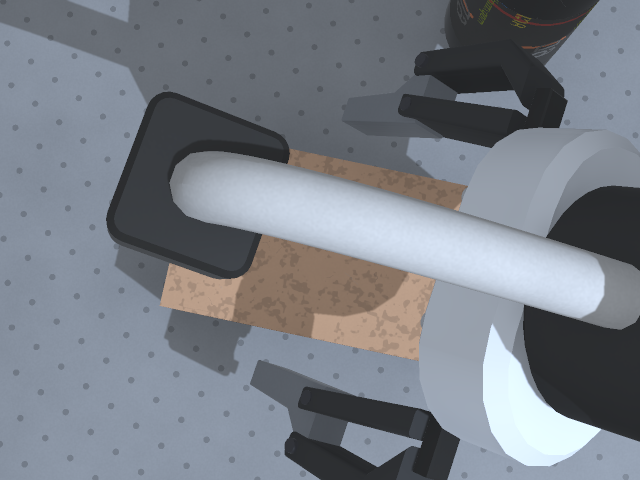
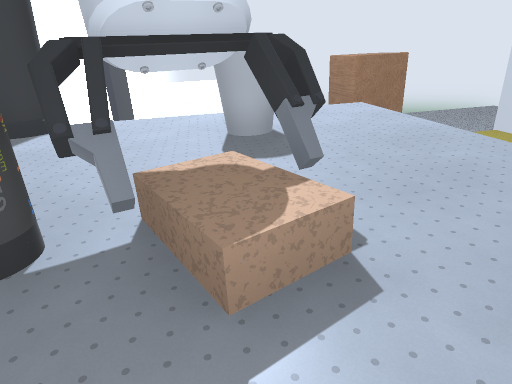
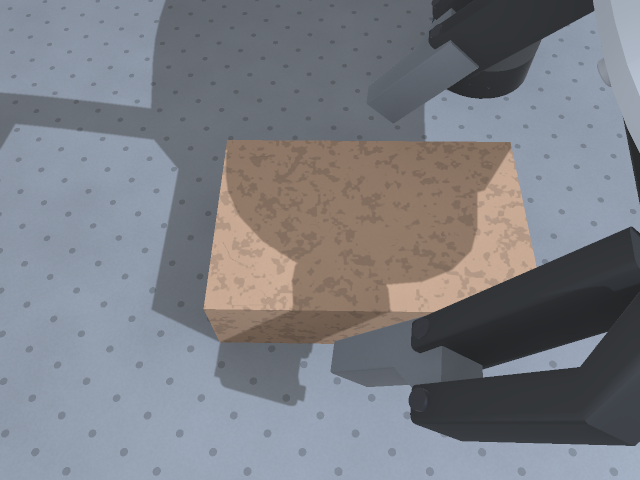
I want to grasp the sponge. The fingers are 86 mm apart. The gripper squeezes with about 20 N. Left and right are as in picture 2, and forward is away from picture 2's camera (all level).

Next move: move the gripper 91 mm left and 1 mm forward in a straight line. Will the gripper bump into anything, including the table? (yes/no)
yes
